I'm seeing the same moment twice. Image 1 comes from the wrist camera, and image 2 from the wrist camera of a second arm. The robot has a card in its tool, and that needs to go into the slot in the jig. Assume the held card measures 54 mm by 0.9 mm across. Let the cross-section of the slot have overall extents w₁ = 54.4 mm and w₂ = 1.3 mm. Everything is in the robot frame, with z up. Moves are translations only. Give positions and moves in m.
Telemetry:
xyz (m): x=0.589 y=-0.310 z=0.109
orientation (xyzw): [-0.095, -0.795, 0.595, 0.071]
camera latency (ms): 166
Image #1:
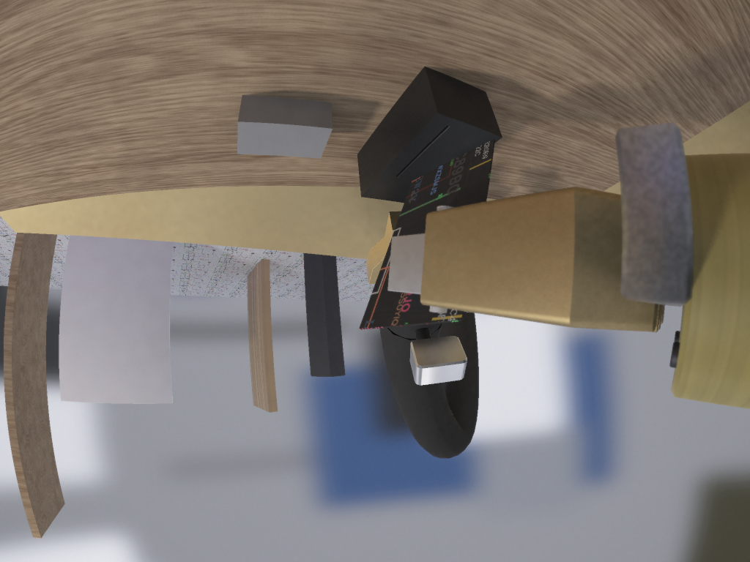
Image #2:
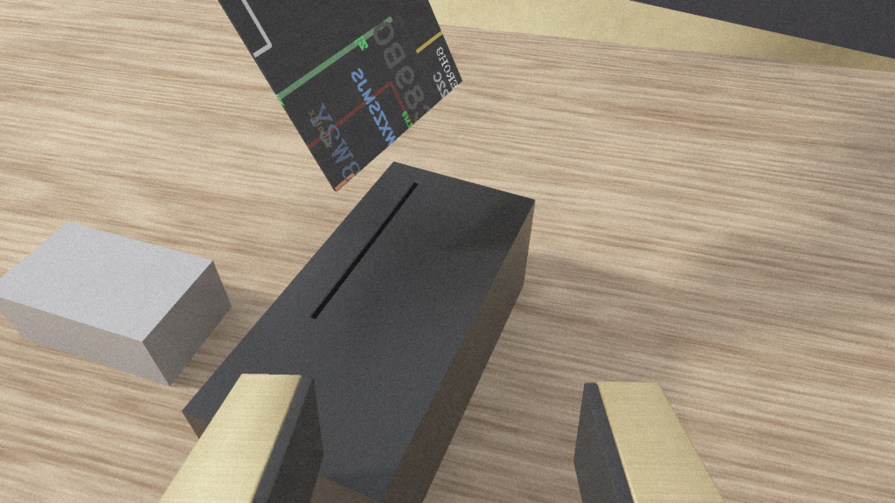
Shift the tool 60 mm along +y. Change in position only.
x=0.000 y=0.060 z=0.000
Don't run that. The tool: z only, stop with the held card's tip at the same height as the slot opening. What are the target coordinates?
x=0.589 y=-0.310 z=0.089
